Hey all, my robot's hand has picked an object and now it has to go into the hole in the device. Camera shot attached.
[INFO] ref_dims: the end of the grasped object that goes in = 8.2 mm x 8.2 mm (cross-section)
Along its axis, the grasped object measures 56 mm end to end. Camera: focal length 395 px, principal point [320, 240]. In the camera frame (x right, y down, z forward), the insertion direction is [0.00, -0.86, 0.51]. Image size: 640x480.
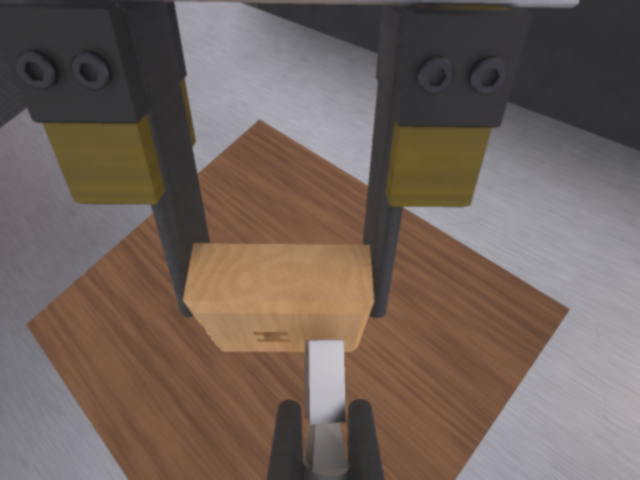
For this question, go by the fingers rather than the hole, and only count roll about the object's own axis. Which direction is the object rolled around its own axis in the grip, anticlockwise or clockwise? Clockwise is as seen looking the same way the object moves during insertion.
clockwise

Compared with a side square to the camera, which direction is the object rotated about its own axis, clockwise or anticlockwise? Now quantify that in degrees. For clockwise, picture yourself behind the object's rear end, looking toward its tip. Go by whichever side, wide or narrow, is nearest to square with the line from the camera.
clockwise, 12°

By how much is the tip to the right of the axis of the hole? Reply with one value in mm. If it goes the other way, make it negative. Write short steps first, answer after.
Tip at [323, 339], hole at [271, 337]
Gap along the axis ≈ 2.4 mm
Pushed straight in, it lands at [322, 330]
Its miss has a component of 50.8 px to the right
Scale that way ≈ 3.97 px/mm
Offset = 50.8 / 3.97 = 12.8 mm
=> +12.8

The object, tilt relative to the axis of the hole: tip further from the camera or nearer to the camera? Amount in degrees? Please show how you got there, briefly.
If it were straight, the object would be seen about 74° from end-on
It's seen about 91° from end-on
Its rear end leans 91 - 74 = 17° further from the camera, so its tip points nearer to the camera
=> nearer, 17°

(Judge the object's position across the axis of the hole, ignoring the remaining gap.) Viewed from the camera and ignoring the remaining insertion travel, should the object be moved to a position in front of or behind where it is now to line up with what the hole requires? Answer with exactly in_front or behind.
behind

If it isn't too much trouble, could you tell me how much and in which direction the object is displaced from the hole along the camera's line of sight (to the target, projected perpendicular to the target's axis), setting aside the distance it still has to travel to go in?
6.5 mm toward the camera

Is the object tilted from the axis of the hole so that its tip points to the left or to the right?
left

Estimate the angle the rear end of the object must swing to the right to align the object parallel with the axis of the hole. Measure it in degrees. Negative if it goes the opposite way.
-2
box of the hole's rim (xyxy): [253, 331, 289, 341]
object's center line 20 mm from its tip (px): [324, 428]
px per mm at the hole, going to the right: 3.9
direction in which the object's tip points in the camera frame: [-0.02, -0.97, 0.23]
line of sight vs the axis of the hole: 73°
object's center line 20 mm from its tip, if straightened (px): [323, 430]
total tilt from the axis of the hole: 17°
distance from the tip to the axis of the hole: 14.3 mm
